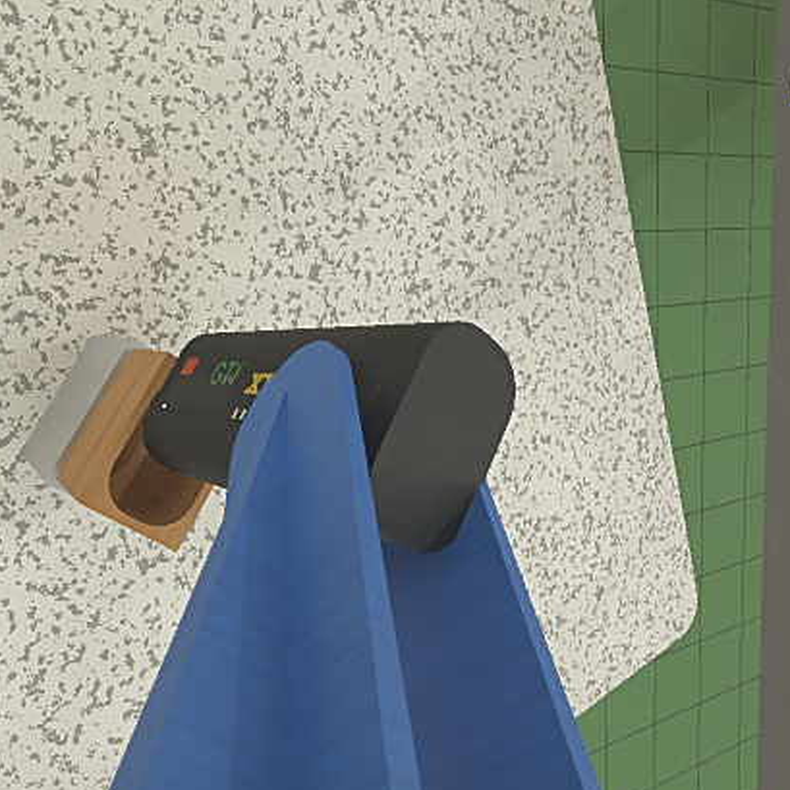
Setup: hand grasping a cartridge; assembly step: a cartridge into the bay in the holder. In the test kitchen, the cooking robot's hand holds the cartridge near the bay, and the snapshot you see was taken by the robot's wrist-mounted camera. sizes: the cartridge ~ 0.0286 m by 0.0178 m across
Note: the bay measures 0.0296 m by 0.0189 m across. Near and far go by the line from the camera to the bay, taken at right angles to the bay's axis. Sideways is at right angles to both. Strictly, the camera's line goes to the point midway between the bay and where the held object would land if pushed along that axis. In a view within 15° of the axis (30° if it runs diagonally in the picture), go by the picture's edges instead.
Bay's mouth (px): [172, 453]
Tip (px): [199, 403]
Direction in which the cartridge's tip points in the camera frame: [-0.54, -0.05, 0.84]
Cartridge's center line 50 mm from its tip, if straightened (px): [325, 438]
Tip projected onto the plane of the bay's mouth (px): [196, 403]
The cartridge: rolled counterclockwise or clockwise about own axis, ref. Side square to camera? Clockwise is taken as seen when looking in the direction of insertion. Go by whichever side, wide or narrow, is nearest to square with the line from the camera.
Clockwise
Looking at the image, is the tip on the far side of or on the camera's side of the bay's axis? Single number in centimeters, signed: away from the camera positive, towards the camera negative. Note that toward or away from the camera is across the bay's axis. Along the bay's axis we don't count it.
+0.09
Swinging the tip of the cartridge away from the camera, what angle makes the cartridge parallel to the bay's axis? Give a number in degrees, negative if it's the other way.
+5.3
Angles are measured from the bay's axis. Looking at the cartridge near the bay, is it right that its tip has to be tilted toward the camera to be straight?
No
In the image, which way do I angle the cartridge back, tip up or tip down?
Tip up
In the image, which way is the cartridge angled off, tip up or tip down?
Tip down
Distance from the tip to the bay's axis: 1.13 cm
